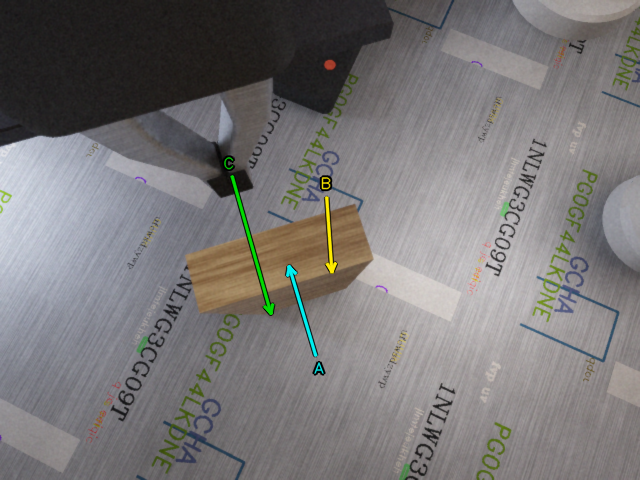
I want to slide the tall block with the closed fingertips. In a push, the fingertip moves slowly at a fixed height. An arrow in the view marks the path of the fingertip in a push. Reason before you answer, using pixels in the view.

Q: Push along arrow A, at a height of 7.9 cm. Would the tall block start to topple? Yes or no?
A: Center of mass: [293, 277]
Path: [315, 355] to [289, 266]
The push is 7.9 cm up, and the edge of the base is 0.9 cm past the center of mass.
Tipping takes table friction over about 0.1, and most tables have more.
Answer: Yes
